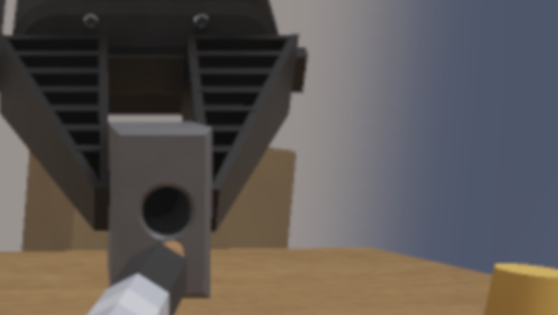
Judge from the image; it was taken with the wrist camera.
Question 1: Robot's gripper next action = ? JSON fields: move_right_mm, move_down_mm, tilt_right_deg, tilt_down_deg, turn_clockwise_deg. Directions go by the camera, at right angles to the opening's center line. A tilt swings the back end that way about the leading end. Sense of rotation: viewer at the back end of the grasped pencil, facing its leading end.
{"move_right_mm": 2.7, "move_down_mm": 1.2, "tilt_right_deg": 13, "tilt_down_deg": -6, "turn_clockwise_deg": 0}
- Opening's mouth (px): (166, 211)
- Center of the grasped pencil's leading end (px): (178, 242)
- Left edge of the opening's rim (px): (141, 211)
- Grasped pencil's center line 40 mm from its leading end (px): (140, 303)
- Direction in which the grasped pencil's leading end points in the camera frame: [0.27, -0.15, 0.95]
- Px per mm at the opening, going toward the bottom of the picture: 4.1
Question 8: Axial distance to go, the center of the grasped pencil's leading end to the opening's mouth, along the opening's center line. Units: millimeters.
Hard to tell when looking along the axis: probably 60 to 88 mm. A look from the side would settle it.
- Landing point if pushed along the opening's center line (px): (155, 206)
